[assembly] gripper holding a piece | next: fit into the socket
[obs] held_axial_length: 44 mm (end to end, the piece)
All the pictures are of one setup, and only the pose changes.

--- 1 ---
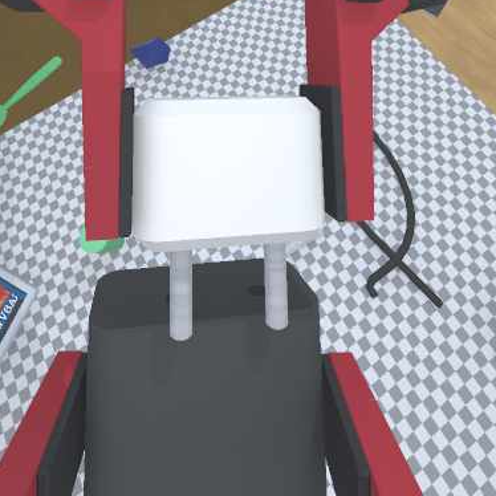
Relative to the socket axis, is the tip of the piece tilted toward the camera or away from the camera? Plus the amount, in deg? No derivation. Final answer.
0.0°
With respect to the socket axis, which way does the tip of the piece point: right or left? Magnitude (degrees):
0.0°
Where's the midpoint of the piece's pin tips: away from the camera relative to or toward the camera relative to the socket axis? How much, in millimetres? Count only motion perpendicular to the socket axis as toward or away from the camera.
Toward, 14.3 mm
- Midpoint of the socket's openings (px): x=217, y=294

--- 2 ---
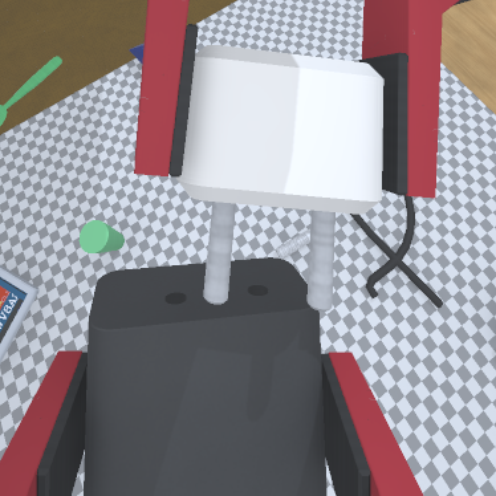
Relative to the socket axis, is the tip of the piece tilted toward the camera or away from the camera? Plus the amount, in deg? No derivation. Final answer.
Toward, 4.7°
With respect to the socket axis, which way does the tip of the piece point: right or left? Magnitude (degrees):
Left, 6.3°
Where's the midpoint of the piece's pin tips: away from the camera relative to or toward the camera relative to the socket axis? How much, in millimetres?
Toward, 21.7 mm
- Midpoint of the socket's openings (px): x=217, y=294

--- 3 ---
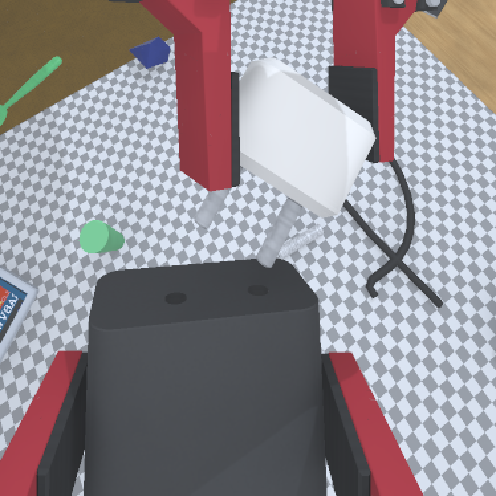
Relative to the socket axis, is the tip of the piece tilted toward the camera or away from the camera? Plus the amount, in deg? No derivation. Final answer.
Toward, 8.3°
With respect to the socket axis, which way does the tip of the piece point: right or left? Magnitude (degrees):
Left, 32.6°
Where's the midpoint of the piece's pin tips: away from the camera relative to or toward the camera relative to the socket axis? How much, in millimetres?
Away, 7.3 mm
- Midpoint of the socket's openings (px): x=217, y=294

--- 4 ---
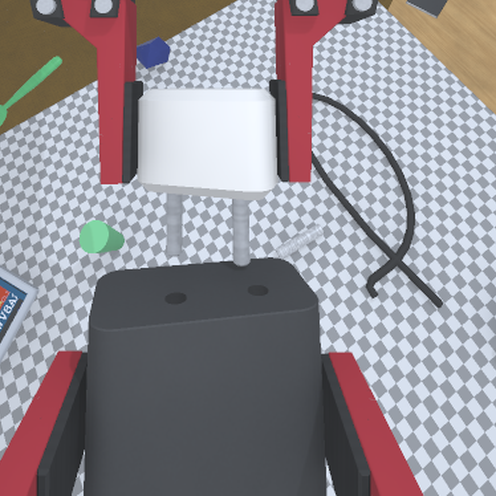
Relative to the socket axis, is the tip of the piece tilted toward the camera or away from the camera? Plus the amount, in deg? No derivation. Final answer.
0.0°
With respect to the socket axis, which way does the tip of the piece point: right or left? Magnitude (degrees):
0.0°
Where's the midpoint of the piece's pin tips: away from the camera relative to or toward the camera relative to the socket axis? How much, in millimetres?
Away, 15.7 mm
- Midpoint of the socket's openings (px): x=217, y=294

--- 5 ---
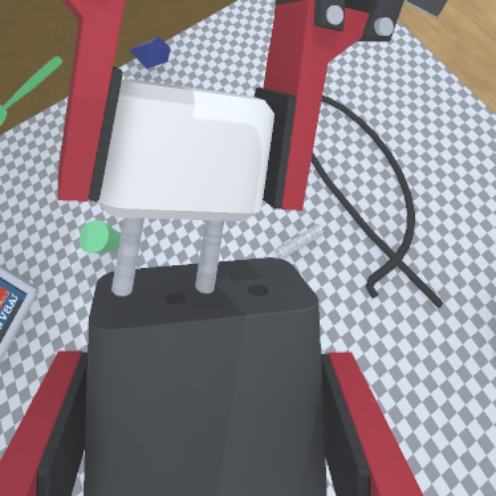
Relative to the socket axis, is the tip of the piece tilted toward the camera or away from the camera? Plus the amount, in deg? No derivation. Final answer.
Away, 1.7°
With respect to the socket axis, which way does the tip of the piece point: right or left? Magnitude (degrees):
Left, 9.7°
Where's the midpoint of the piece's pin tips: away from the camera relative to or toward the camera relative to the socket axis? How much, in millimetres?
Toward, 2.8 mm
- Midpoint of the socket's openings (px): x=217, y=294

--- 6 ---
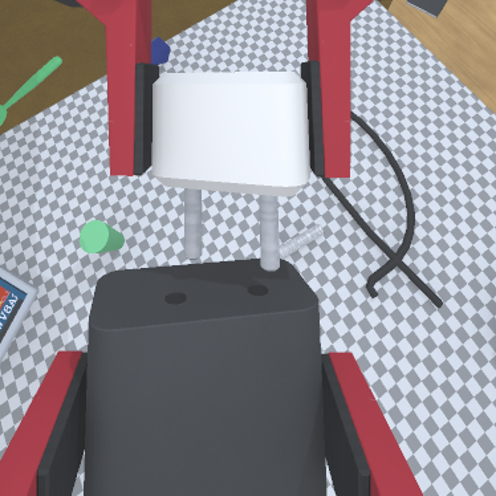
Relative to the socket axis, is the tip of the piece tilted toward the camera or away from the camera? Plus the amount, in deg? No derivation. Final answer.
0.0°
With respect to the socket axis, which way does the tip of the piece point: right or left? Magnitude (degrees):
0.0°
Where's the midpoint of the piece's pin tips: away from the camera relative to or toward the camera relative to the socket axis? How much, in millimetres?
Away, 2.4 mm
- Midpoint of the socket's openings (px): x=217, y=294

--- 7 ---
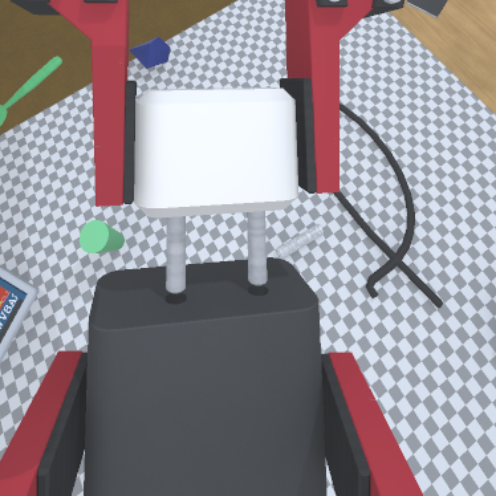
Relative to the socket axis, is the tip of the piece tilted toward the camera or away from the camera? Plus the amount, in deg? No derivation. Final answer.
0.0°
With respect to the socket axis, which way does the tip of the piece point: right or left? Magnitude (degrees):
0.0°
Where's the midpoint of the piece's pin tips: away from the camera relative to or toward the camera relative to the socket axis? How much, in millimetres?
0.0 mm
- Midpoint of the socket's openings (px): x=217, y=294

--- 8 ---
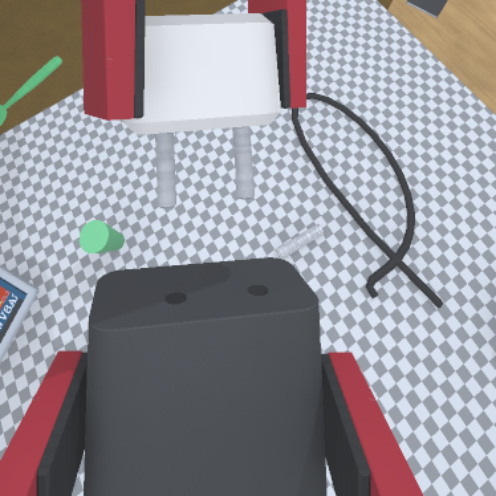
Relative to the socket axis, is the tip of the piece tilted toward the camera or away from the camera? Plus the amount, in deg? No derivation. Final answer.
Toward, 1.4°
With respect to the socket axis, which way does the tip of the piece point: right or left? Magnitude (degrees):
Right, 2.8°
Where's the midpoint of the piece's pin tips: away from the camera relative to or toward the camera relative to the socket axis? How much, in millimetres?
Away, 1.3 mm
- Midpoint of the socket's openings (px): x=217, y=294
